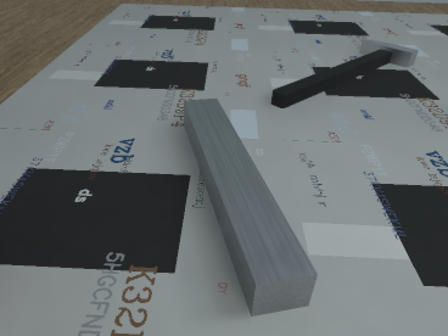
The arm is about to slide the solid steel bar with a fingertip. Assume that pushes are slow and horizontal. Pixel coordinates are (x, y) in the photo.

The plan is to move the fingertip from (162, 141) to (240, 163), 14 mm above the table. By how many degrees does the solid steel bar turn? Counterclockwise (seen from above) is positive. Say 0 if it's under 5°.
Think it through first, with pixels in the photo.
In the photo, it goes mostly right.
The center of mass is at (229, 175).
The push's line passes above the center of mass.
Pushing right, above the center of mass, turns it clockwise.
Answer: -21
